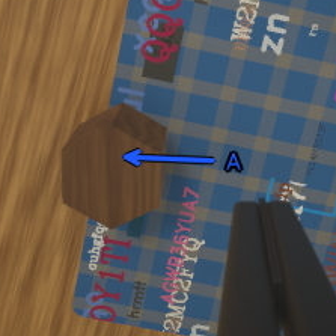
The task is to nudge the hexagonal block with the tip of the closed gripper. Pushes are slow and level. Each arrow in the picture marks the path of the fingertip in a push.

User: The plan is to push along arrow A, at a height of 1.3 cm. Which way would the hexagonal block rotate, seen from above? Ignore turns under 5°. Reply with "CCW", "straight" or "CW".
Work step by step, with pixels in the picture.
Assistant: The push goes from [212, 160] to [126, 157].
In the picture, it goes mostly left.
The center of mass is at [117, 163]. Projected to the push's height, it's at [119, 158].
The push's line passes through the center of mass.
Pushing left, through the center of mass, slides it with almost no turn.
Answer: straight
